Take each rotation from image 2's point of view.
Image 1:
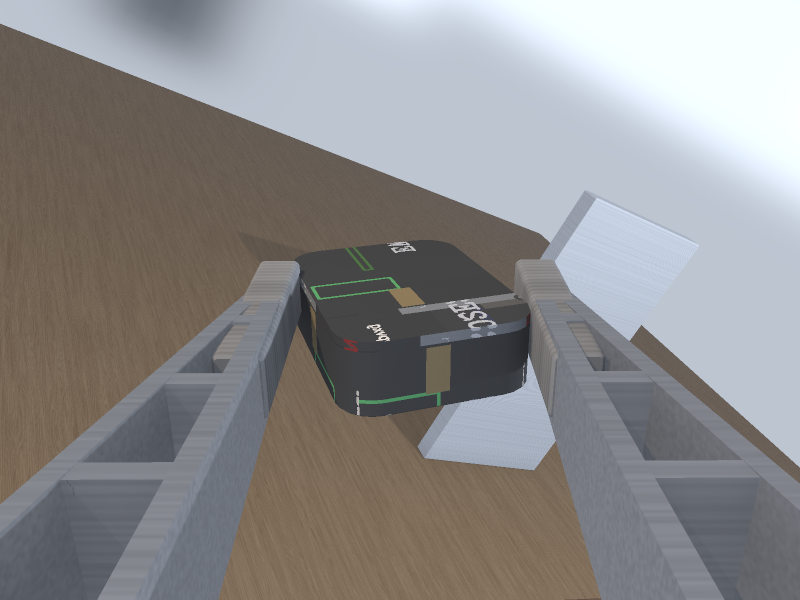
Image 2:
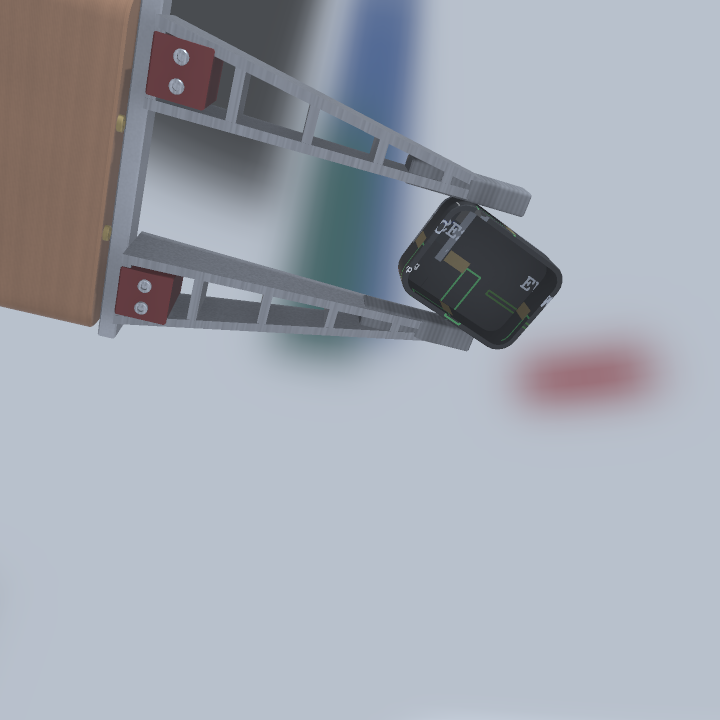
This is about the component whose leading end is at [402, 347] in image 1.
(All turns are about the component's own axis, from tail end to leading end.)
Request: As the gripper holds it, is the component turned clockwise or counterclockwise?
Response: Clockwise
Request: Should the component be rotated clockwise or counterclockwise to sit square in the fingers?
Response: Counterclockwise
